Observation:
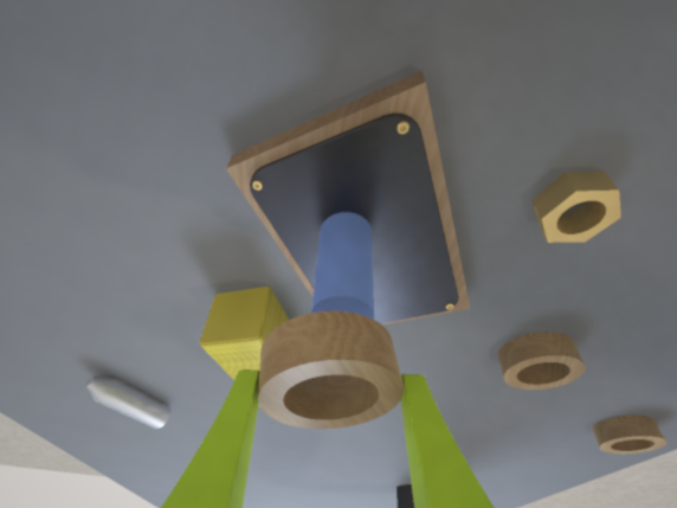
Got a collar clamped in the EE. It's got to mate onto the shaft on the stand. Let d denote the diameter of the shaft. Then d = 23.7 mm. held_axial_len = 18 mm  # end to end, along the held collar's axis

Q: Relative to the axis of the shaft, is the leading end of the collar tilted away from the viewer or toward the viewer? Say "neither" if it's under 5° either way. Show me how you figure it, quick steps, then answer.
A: Leading end at (326, 353)
10 mm back along its center line: (329, 378)
If it were straight, that would be at (324, 379)
The difference has a component of 0.7 px toward the viewer
At about 1.41 px/mm, that's 0.7 / 1.41 = 0.5 mm
Its rear end leans asin(0.5 / 10) = 3° that way, so its leading end points away from the viewer
Answer: neither
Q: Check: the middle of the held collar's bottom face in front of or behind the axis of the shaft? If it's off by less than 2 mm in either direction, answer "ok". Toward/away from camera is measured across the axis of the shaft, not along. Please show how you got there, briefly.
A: Leading end at (326, 353), shaft at (342, 316)
Gap along the axis ≈ 16.1 mm
Pushed straight on, it lands at (329, 316)
Its miss has a component of 0.8 px away from the viewer
Scale that way ≈ 1.6 px/mm
Offset = 0.8 / 1.6 = 0.5 mm
Answer: ok
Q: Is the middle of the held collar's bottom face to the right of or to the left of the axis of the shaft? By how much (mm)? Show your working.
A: Leading end at (326, 353), shaft at (342, 316)
Gap along the axis ≈ 16.1 mm
Pushed straight on, it lands at (329, 316)
Its miss has a component of 13.0 px to the left
Scale that way ≈ 2.66 px/mm
Offset = 13.0 / 2.66 = 4.9 mm
Answer: Left, 4.9 mm
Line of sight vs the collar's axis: 56°
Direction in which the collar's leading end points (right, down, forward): [-0.04, -0.74, 0.67]
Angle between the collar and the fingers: 8°
